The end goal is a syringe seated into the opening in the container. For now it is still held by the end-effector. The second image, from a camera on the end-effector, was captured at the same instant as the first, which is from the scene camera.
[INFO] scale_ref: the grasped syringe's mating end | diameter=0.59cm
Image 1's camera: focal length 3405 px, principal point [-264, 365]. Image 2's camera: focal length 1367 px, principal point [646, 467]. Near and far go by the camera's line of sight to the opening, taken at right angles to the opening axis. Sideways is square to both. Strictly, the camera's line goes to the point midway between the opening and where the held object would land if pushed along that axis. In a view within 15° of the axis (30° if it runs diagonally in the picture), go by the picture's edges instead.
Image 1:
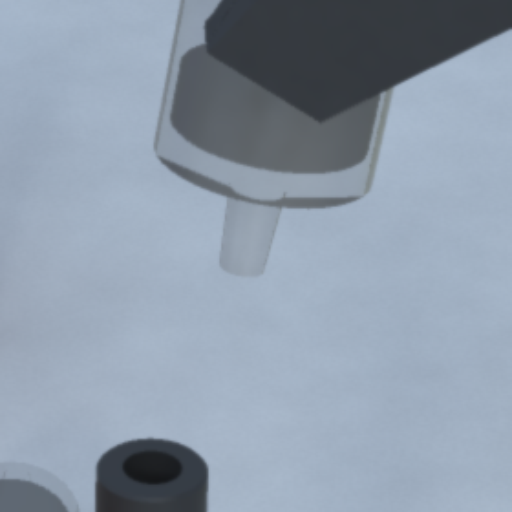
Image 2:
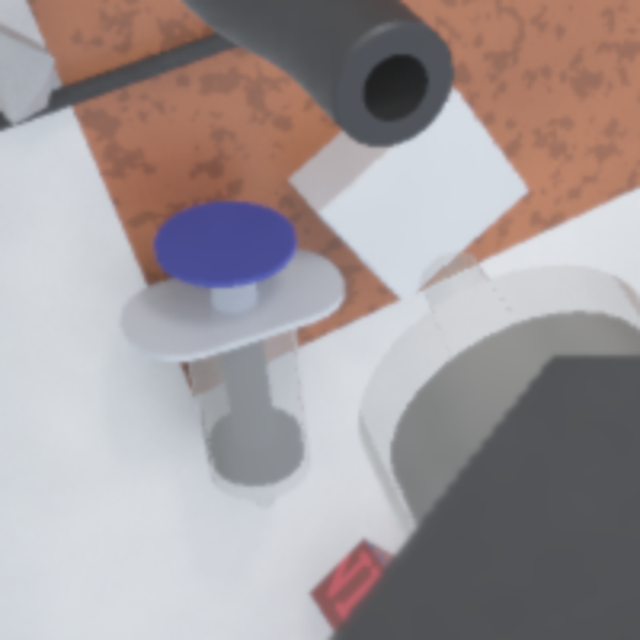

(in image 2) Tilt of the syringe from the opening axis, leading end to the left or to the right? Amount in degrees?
right, 10°
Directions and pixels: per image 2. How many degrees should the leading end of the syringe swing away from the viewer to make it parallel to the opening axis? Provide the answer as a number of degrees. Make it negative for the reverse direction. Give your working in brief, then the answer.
Leading end at [449, 275]
10 mm back along its center line: [499, 365]
If it were straight, that would be at [517, 348]
The difference has a component of 1.0 px away from the viewer
At about 8.97 px/mm, that's 1.0 / 8.97 = 0.1 mm
Its back end leans asin(0.1 / 10) = 1° that way, so its leading end points toward the viewer
Answer: 1
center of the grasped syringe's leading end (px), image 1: [241, 267]
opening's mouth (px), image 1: [152, 467]
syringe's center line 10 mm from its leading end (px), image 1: [259, 180]
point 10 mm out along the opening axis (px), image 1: [154, 390]
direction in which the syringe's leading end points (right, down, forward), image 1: [-0.12, 0.89, 0.45]
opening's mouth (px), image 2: [396, 88]
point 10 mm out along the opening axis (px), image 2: [451, 141]
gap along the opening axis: 25.1 mm
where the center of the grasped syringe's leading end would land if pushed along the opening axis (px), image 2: [307, 121]
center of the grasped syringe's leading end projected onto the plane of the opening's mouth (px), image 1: [232, 464]
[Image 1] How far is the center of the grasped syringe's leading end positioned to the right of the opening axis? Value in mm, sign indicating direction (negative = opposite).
8.6
